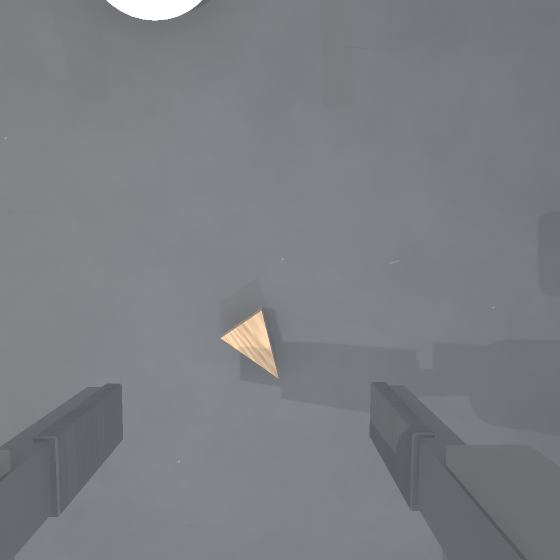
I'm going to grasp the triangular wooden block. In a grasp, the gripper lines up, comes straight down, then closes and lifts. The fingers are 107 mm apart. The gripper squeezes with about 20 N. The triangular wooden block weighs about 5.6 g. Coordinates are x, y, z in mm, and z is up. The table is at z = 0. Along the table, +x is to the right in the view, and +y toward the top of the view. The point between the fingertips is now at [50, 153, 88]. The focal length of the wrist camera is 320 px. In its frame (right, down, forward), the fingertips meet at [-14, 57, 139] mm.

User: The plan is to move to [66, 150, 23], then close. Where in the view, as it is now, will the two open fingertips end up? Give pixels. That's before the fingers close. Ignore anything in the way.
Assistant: [194, 368] and [362, 367]

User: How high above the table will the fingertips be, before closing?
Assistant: 23 mm

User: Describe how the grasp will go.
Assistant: A finger catches its edge, and pushes it aside.

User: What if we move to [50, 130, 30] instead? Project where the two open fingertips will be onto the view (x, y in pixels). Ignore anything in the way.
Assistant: [167, 404] and [340, 403]

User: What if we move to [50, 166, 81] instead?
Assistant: [129, 376] and [365, 375]

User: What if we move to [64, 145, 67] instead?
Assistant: [169, 408] and [382, 406]
